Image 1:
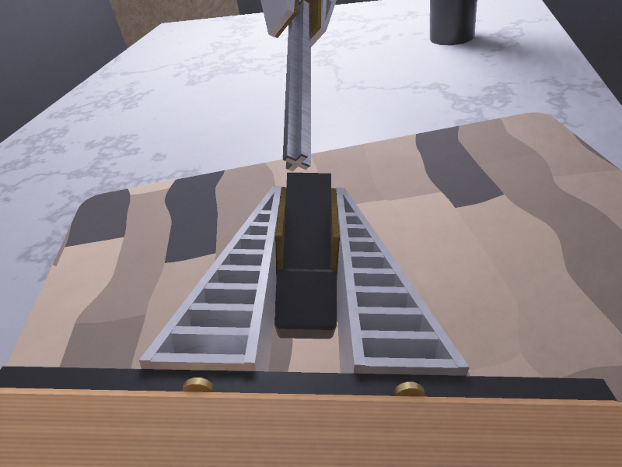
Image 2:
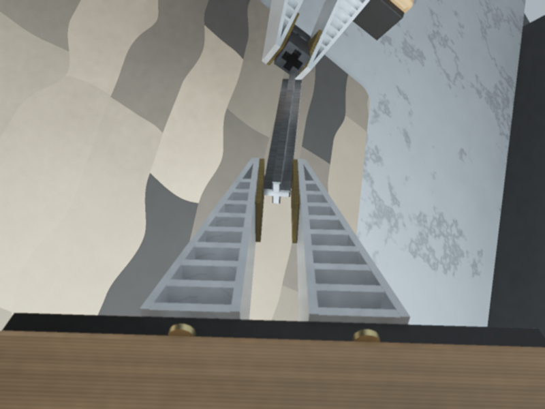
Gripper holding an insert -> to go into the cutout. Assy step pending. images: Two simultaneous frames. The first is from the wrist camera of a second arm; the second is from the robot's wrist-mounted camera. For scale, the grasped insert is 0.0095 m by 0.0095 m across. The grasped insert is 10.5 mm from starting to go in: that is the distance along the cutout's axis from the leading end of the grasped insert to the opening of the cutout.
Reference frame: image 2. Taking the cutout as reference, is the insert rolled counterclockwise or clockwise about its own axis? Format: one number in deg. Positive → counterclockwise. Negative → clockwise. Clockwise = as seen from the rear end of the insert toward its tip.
33

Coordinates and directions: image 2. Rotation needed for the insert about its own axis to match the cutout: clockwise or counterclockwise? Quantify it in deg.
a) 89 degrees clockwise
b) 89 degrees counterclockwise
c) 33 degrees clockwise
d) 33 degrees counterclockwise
c

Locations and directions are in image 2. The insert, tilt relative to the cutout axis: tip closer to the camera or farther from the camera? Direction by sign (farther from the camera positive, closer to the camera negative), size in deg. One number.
-7

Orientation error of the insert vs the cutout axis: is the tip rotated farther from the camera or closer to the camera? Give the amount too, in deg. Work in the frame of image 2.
7 degrees closer

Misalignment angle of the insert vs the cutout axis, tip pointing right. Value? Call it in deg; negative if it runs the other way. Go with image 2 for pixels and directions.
5

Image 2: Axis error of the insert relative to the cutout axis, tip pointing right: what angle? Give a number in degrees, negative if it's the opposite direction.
5

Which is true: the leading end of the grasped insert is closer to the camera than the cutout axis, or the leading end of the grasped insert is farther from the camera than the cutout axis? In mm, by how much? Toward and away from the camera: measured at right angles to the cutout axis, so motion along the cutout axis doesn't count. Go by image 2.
7 mm farther

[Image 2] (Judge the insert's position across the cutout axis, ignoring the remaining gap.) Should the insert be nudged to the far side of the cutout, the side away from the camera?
No

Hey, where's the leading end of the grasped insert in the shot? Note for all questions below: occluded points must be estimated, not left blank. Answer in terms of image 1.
(296,164)

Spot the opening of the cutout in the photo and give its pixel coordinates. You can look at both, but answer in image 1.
(308,183)

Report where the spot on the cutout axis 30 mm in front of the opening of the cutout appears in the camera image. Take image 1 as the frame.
(310,105)

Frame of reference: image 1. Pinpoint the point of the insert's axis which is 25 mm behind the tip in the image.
(298,110)

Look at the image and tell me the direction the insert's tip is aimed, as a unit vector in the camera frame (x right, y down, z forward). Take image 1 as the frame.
[0.00, 0.86, -0.52]

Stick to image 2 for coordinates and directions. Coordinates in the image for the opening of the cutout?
(292,60)

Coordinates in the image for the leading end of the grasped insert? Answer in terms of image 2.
(292,81)

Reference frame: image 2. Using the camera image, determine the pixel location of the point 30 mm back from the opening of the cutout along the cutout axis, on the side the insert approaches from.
(293,78)

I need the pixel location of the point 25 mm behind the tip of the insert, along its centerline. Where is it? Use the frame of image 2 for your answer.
(288,106)

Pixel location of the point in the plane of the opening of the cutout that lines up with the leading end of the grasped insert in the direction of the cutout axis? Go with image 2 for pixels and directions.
(291,74)

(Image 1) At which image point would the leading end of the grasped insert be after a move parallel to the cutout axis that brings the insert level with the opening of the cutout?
(295,191)

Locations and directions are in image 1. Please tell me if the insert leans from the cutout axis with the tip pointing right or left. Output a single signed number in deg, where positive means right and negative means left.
1
